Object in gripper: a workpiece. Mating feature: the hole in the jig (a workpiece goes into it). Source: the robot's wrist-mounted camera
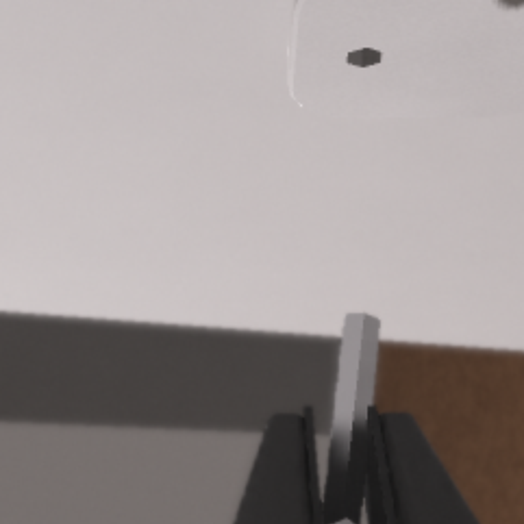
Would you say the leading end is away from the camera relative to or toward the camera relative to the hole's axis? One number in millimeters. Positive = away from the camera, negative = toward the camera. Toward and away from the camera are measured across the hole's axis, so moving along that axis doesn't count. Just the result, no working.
-3.0
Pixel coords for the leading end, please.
(362, 318)
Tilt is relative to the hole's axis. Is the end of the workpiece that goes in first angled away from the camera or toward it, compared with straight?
away
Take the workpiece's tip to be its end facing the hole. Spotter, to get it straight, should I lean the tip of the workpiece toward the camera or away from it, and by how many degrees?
Toward the camera, 6°
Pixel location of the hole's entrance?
(364, 57)
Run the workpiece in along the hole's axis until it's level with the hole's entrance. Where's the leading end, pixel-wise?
(345, 49)
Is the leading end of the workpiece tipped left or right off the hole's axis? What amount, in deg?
Right, 9 degrees
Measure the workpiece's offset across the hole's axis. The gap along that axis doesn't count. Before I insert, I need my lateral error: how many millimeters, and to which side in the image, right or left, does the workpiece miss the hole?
2.9 mm, left
